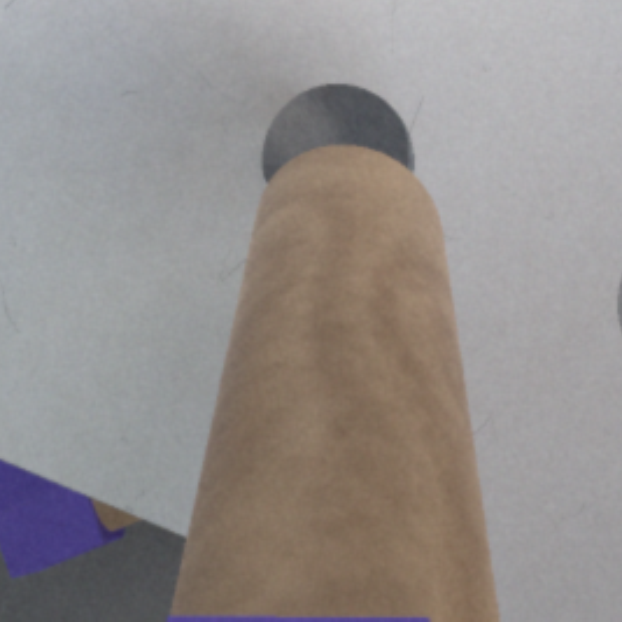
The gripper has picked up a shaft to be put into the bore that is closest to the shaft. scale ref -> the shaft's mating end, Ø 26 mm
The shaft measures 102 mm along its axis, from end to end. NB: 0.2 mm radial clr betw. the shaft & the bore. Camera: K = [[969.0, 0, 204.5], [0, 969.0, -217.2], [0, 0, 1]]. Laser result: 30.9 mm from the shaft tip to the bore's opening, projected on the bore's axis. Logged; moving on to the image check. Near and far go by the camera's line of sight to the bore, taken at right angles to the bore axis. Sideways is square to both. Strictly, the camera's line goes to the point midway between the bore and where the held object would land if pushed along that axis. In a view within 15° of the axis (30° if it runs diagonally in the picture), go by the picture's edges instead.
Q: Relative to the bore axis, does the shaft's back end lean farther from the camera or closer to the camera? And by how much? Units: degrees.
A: Farther, 4°
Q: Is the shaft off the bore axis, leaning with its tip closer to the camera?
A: Yes
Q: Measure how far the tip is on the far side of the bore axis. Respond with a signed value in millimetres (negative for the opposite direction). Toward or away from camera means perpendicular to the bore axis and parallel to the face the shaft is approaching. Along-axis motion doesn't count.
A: -1.6
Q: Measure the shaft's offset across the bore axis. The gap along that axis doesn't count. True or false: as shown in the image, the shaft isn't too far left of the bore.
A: False
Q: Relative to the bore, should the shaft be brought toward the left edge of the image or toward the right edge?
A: It should be brought toward the right edge.
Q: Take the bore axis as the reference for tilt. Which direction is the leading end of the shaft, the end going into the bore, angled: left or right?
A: right
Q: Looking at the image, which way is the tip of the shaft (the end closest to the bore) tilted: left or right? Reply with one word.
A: right
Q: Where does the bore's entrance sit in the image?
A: [338, 161]
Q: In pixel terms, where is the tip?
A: [348, 227]
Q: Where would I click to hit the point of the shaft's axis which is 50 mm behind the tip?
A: [338, 521]
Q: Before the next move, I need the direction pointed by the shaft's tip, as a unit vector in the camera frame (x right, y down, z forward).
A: [0.16, -0.08, 0.98]
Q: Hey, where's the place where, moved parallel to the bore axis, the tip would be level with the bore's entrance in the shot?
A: [321, 157]
